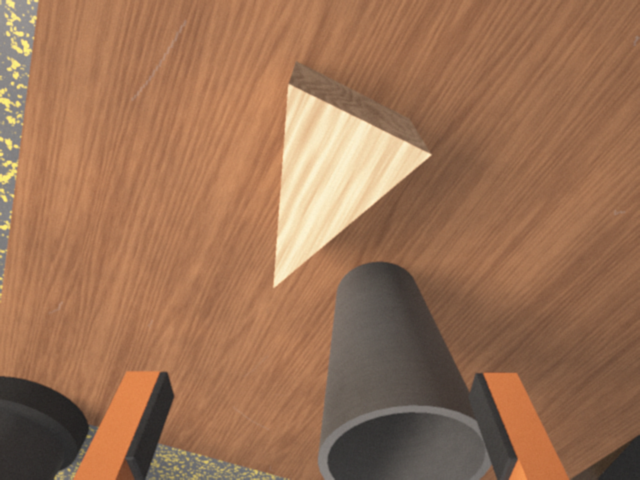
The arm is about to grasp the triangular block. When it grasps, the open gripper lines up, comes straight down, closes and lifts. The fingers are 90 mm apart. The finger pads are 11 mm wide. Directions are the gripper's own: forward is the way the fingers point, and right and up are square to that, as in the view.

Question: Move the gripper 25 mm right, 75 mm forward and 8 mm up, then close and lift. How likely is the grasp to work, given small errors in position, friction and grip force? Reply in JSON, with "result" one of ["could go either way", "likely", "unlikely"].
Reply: {"result": "could go either way"}
